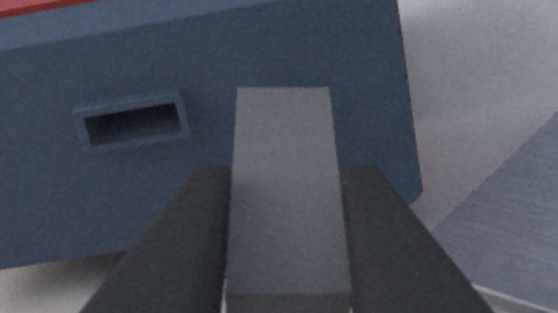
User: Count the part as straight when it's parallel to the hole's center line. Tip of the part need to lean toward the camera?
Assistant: No
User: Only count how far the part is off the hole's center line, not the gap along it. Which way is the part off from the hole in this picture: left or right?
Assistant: right
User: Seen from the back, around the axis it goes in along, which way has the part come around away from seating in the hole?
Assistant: Clockwise
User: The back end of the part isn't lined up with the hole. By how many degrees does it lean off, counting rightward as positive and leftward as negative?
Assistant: +3°
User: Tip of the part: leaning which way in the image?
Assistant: Left
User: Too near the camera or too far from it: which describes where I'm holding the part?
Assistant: Too near the camera.
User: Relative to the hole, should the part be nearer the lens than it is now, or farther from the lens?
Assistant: Farther
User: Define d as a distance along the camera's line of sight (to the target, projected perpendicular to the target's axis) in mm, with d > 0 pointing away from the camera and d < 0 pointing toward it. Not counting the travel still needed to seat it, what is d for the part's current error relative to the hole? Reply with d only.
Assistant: -18.4
